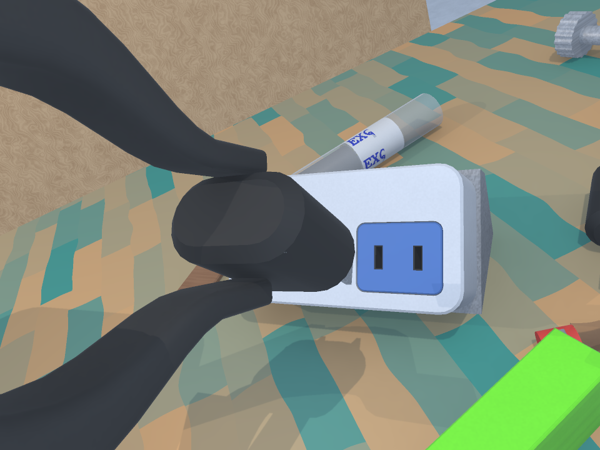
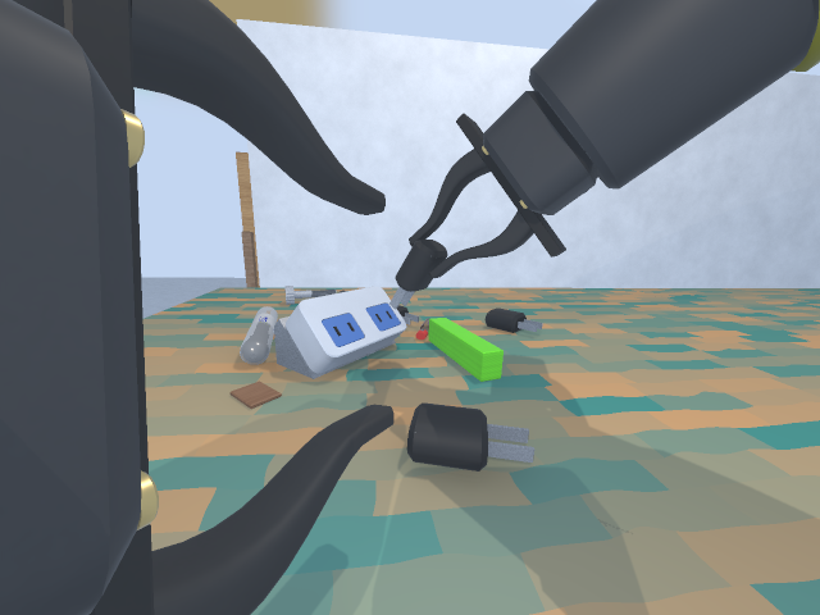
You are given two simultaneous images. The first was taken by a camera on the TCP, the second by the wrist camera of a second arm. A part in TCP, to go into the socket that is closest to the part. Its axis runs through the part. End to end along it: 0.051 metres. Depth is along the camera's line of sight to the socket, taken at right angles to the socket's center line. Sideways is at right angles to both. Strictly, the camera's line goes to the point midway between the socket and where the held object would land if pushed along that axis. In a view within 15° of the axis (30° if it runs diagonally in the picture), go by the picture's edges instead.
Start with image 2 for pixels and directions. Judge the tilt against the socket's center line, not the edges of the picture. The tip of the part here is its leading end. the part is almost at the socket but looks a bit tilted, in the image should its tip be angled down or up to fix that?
its tip should be angled up.
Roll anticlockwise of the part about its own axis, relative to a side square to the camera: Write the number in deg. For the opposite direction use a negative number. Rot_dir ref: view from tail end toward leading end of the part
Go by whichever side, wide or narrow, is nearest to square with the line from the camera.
-23
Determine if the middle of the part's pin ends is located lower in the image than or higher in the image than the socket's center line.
Lower
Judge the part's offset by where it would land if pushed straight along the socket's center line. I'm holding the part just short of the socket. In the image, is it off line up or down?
down
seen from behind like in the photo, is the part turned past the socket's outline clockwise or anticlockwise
anticlockwise
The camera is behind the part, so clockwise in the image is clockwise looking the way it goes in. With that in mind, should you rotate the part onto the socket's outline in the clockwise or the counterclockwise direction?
Rotate it in the clockwise direction.
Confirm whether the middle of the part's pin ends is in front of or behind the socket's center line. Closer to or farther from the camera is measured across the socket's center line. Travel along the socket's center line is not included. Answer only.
In front
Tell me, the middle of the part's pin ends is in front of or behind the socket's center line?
In front
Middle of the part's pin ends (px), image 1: [328, 273]
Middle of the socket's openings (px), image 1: [397, 257]
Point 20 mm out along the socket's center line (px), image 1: [375, 257]
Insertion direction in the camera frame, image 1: [0.49, 0.06, 0.87]
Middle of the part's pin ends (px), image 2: [397, 305]
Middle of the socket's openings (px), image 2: [384, 316]
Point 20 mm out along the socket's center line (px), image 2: [398, 301]
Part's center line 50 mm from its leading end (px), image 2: [433, 247]
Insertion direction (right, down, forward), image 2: [-0.60, 0.56, 0.56]
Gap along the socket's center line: 25.9 mm
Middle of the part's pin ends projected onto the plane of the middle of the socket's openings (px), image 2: [377, 324]
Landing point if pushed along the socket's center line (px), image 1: [363, 271]
